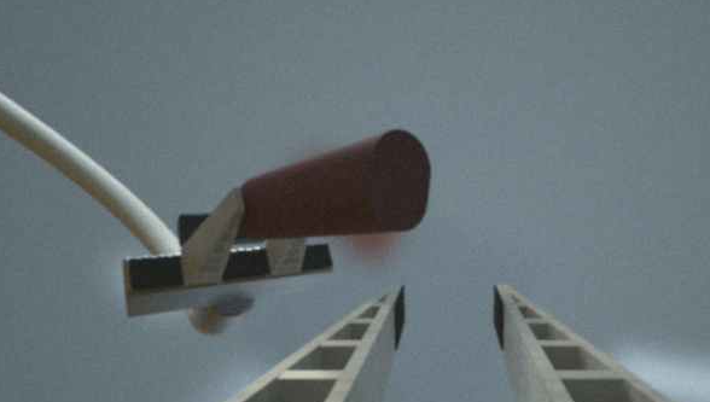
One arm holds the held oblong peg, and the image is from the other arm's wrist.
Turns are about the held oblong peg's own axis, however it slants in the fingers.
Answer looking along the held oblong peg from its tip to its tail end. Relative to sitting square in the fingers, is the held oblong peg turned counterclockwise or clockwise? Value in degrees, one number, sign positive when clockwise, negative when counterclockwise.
+13
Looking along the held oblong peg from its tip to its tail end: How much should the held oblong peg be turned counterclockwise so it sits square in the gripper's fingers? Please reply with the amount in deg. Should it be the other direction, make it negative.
+13
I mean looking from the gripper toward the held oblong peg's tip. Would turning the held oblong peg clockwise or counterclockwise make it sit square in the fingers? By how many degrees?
13° clockwise
